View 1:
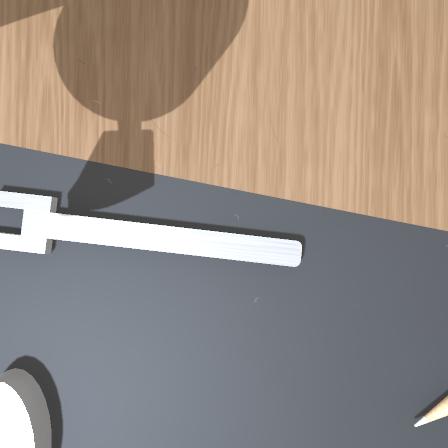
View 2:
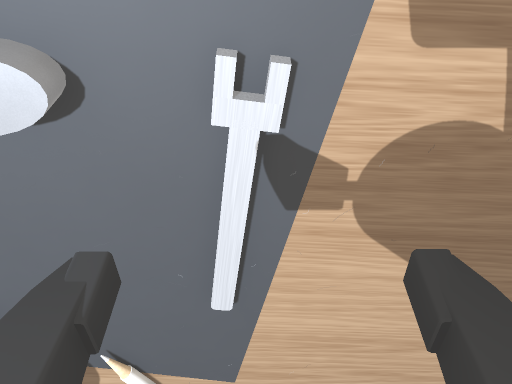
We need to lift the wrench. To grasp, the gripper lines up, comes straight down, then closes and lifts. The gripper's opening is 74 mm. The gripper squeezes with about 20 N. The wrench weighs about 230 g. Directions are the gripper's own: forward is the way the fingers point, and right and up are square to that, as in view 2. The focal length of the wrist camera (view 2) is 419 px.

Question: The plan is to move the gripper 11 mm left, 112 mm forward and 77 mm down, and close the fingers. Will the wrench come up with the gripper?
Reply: Yes.

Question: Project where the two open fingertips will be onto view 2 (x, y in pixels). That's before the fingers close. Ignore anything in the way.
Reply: (177, 209) and (305, 208)

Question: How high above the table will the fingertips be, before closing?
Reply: 6 mm

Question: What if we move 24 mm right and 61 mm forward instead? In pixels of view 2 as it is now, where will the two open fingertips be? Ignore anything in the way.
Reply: (224, 141) and (425, 139)

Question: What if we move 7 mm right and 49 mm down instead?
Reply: (172, 367) and (397, 366)

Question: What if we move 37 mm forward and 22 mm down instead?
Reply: (158, 229) and (364, 227)

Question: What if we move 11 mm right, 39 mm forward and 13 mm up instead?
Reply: (177, 144) and (417, 141)

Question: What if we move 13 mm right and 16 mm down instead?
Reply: (175, 305) and (440, 303)

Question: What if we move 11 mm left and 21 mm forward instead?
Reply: (98, 214) and (349, 212)

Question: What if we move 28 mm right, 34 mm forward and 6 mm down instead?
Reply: (233, 199) and (459, 197)
